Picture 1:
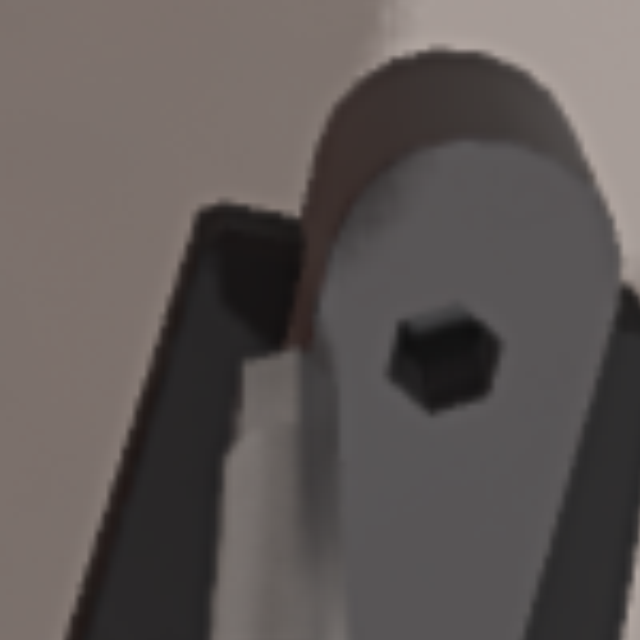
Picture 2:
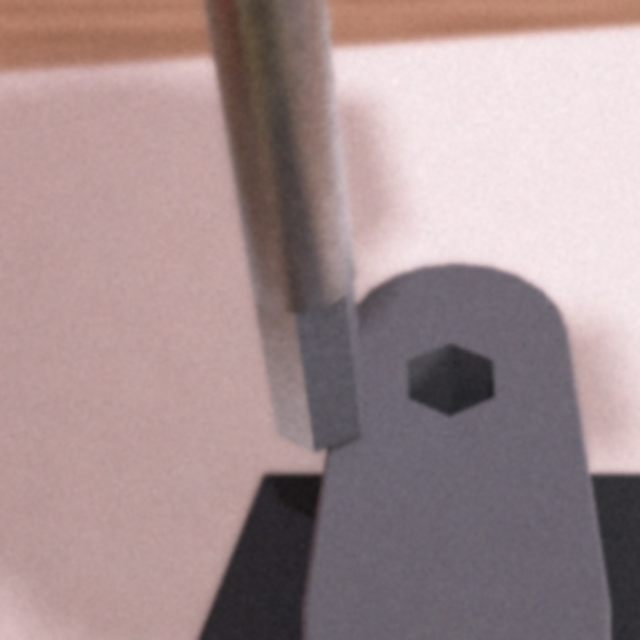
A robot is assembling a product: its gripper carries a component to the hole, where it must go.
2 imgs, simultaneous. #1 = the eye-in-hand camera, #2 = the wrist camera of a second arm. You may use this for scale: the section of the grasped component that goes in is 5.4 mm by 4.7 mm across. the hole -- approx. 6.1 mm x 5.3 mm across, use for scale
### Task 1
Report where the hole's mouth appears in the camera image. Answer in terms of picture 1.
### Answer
[444, 359]
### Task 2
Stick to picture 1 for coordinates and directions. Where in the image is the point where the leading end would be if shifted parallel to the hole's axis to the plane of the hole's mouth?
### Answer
[284, 395]
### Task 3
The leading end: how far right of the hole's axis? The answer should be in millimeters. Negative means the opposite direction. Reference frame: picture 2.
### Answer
-8
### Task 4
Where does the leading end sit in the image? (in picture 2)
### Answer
[322, 419]
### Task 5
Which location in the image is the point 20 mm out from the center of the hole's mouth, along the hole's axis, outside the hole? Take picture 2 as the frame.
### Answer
[448, 80]
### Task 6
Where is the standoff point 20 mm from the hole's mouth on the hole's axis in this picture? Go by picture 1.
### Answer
[484, 533]
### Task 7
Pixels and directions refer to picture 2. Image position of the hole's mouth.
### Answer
[450, 378]
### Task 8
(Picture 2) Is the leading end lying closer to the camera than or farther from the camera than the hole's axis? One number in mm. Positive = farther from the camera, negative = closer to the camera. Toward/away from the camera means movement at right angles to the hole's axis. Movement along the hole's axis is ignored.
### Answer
-3
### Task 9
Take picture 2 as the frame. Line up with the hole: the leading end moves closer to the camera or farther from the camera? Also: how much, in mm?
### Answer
farther, 3 mm
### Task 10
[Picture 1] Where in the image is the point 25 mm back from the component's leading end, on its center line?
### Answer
[280, 627]
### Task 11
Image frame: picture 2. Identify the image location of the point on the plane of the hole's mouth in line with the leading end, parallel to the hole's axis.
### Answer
[323, 422]
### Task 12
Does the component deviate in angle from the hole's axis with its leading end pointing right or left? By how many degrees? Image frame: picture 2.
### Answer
right, 2°
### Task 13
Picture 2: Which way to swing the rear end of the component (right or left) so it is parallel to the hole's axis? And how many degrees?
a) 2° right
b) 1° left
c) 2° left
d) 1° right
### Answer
a
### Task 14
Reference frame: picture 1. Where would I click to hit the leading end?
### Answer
[284, 396]
